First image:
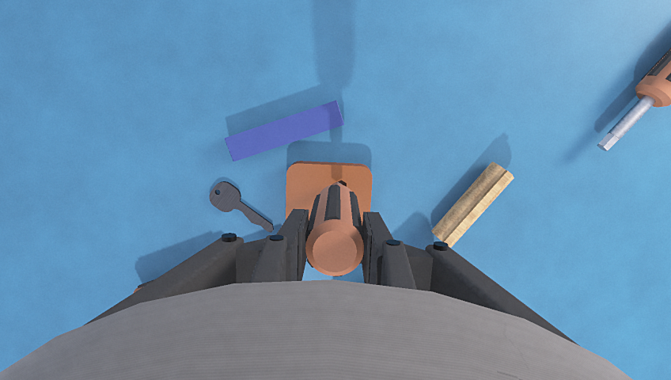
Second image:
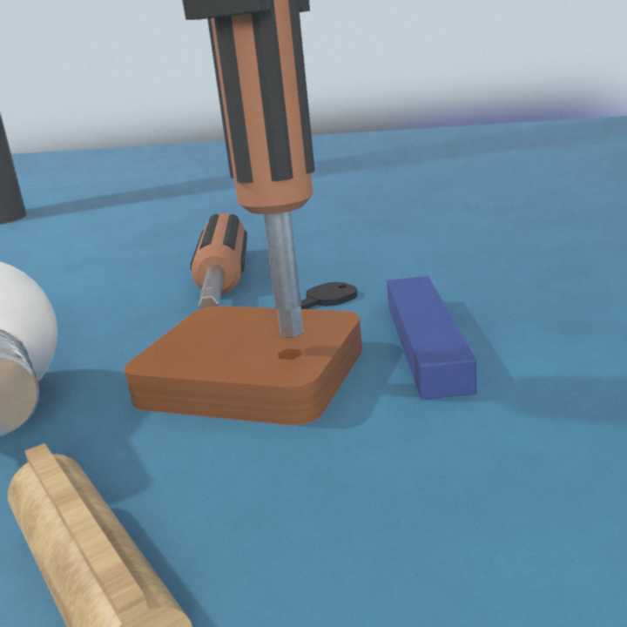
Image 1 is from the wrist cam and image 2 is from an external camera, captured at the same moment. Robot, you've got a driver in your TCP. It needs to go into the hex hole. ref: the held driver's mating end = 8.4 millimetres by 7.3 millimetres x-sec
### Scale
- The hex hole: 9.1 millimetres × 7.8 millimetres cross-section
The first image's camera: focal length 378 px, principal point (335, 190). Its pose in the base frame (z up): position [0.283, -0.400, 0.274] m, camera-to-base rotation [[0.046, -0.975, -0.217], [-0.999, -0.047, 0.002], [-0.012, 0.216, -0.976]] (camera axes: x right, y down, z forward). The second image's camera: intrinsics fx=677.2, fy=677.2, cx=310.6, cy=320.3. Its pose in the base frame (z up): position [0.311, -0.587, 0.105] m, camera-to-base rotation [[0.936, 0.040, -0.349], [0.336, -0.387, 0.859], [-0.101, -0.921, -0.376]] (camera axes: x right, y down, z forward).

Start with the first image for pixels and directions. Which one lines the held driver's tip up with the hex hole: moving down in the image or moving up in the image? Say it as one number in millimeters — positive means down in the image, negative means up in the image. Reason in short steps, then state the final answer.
Leading end at (337, 187), hex hole at (340, 186)
Gap along the axis ≈ 6.1 mm
Pushed straight in, it lands at (337, 185)
Its miss has a component of 0.6 px up in the image
Scale that way ≈ 1.39 px/mm
Offset = 0.6 / 1.39 = 0.4 mm
So: 0.4
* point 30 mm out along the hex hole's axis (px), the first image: (341, 196)
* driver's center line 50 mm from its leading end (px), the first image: (336, 206)
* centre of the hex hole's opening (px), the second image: (289, 354)
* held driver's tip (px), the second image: (291, 333)
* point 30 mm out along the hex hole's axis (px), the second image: (279, 266)
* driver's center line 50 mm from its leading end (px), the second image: (273, 180)
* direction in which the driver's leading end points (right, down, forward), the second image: [0.10, 0.92, 0.38]
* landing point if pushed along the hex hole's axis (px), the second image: (293, 350)
